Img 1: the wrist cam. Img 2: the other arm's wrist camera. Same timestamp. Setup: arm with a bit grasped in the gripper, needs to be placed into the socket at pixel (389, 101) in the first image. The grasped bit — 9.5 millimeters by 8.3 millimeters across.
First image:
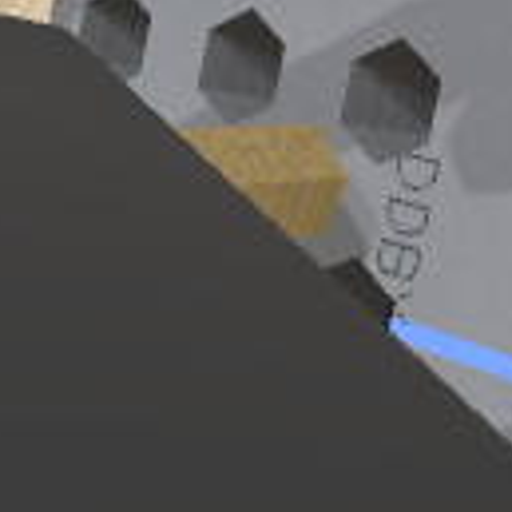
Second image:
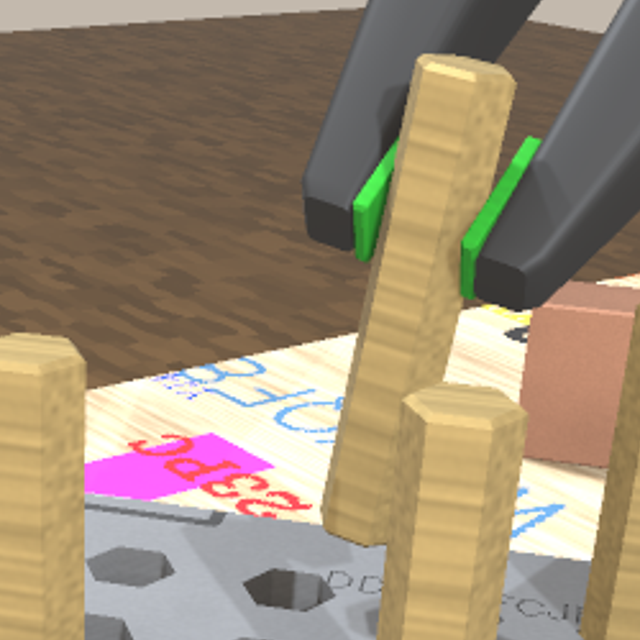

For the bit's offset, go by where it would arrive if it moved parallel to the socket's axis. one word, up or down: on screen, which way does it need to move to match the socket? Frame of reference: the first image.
up
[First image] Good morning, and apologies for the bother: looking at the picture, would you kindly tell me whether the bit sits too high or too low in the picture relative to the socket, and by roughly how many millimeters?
Too low, by 6.8 mm
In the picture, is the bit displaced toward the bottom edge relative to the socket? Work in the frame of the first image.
Yes
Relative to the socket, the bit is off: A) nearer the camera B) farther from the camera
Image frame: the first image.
B
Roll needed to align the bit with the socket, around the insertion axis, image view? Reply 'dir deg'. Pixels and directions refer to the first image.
ccw 15
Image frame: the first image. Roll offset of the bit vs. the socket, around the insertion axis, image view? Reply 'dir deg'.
cw 15
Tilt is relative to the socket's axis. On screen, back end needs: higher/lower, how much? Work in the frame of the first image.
Higher, 7°
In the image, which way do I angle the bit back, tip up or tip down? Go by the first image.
Tip down
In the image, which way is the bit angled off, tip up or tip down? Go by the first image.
Tip up
